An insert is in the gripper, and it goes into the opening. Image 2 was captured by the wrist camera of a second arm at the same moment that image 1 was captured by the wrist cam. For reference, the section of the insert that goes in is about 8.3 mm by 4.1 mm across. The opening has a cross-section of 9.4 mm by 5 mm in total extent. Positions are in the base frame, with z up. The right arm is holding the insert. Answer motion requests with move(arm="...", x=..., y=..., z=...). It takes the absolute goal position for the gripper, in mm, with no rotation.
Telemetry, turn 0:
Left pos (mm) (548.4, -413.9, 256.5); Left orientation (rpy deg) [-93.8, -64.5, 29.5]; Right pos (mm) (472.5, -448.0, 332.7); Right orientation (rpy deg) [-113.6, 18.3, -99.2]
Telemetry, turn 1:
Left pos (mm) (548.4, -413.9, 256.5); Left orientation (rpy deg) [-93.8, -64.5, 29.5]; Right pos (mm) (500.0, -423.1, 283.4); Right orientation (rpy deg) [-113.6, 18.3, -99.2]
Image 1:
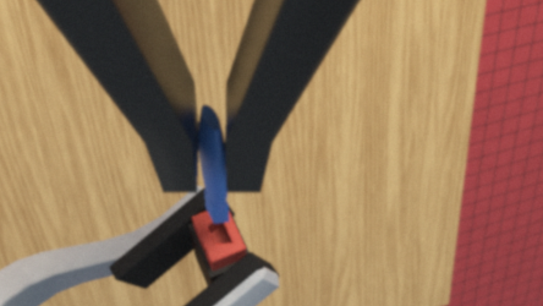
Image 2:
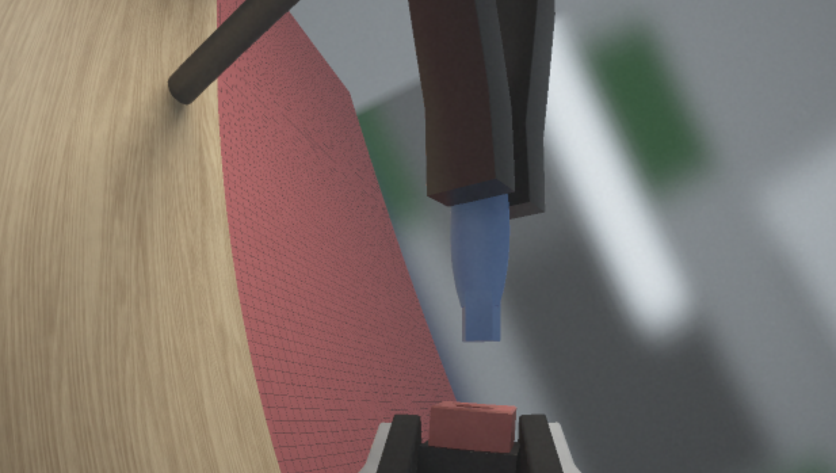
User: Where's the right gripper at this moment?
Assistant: (500.0, -423.1, 283.4)
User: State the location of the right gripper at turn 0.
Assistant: (472.5, -448.0, 332.7)
